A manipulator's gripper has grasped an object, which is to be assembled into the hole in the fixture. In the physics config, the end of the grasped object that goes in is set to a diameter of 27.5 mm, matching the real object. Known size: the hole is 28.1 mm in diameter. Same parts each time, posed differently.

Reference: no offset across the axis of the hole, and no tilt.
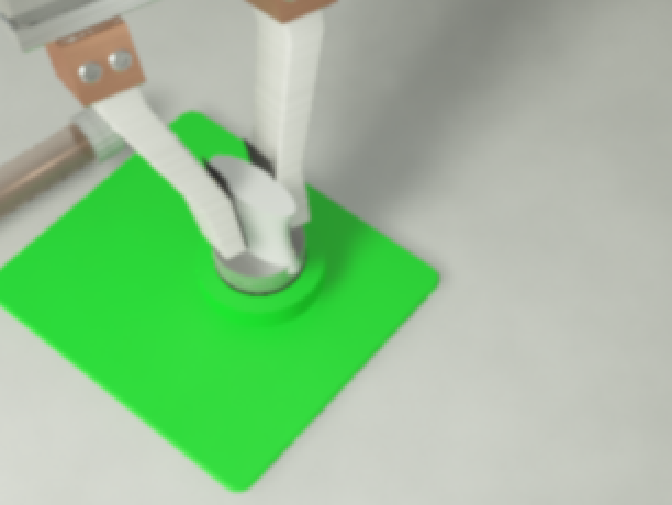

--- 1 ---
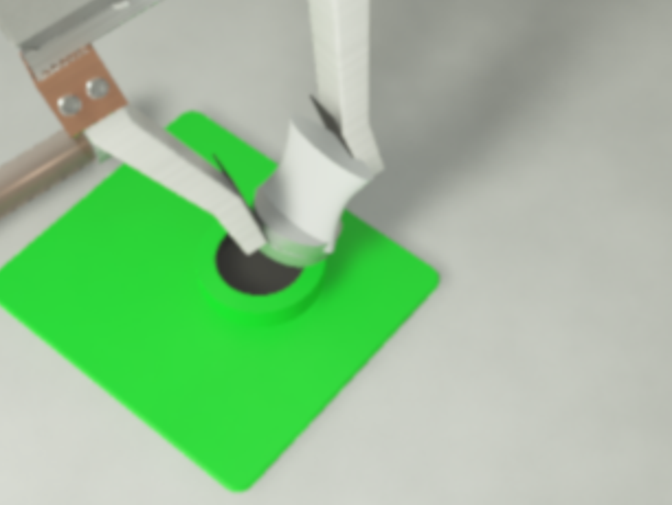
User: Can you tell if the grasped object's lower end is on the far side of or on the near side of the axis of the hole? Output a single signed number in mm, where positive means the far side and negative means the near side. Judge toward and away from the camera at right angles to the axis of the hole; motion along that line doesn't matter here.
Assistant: 3

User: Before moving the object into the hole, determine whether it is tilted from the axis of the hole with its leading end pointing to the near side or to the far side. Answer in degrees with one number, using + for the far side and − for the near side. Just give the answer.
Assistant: -12

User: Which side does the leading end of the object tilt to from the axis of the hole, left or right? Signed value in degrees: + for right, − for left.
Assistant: -24

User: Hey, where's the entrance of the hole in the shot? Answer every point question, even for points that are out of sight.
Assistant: [260, 257]

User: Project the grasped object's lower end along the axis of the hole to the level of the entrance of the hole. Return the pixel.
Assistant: [287, 246]

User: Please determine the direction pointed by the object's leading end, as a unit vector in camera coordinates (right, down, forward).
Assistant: [-0.38, 0.67, 0.63]
